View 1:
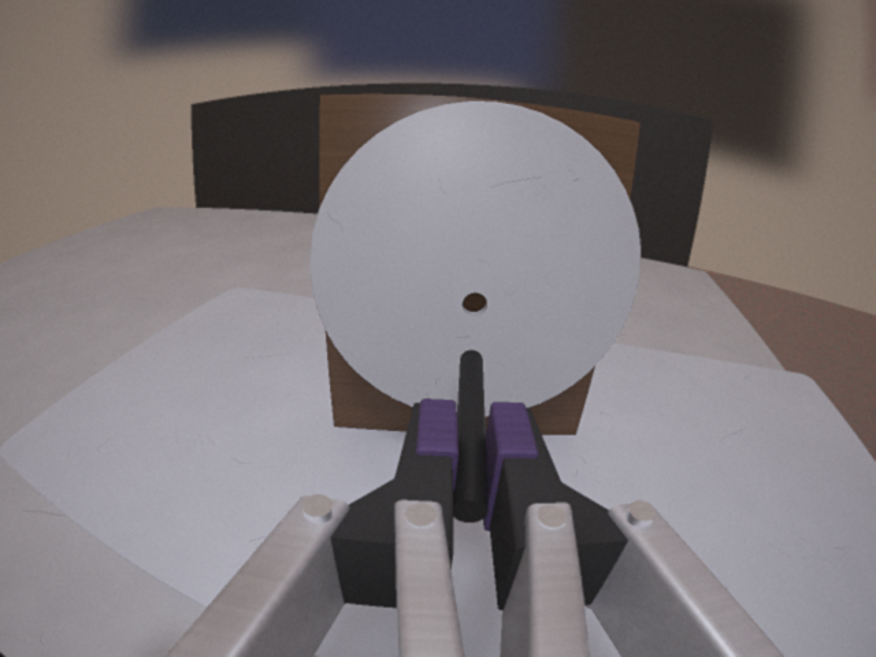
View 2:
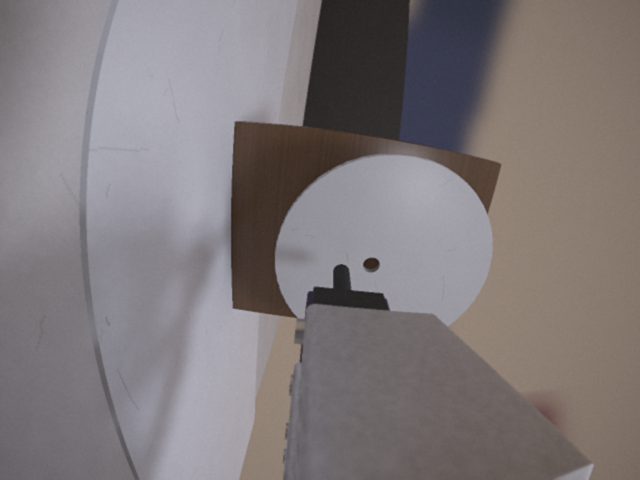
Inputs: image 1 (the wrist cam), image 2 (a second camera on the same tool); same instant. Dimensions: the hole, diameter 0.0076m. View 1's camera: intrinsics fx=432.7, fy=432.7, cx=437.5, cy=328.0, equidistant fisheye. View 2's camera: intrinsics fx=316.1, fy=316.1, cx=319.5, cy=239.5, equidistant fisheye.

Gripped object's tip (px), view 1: [471, 359]
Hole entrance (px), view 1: [474, 304]
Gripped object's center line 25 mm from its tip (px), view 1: [471, 412]
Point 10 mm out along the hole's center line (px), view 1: [477, 318]
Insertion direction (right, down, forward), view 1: [0.00, -0.44, 0.90]
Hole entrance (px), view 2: [371, 265]
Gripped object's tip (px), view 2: [341, 271]
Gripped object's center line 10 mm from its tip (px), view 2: [341, 283]
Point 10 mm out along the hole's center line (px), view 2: [373, 277]
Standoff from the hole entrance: 9.3 mm
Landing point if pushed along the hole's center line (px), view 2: [340, 260]
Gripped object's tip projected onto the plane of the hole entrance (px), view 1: [469, 344]
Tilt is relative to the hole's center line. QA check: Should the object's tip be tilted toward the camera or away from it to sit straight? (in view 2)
The tip should be tilted 4° toward the camera.
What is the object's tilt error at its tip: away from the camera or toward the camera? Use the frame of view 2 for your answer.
The tip is off by 4° away from the camera.
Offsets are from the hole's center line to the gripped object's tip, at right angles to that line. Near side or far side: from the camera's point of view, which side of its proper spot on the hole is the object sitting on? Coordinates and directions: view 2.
Near side
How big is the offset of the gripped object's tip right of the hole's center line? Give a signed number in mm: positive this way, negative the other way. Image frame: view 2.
-12.8
